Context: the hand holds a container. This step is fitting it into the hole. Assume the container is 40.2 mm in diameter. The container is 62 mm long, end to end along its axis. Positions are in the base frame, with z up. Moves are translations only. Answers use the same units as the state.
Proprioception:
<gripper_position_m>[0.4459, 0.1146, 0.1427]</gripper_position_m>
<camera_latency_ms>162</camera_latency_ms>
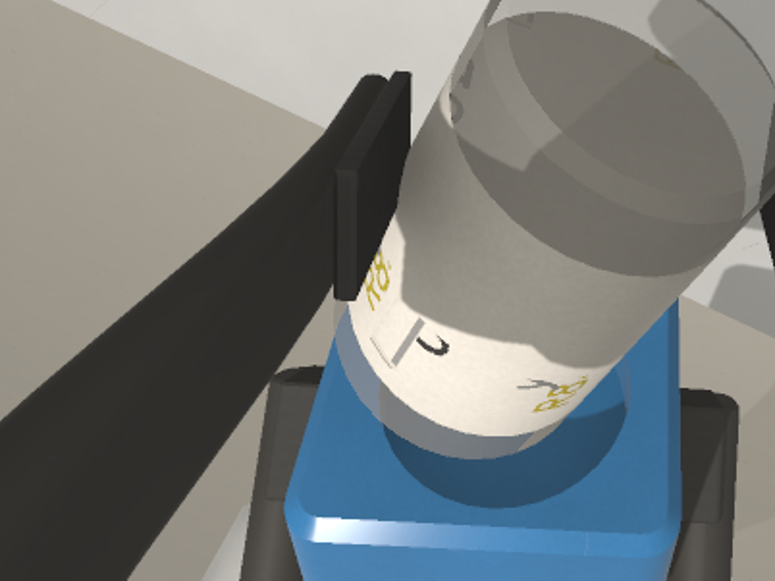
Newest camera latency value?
162 ms
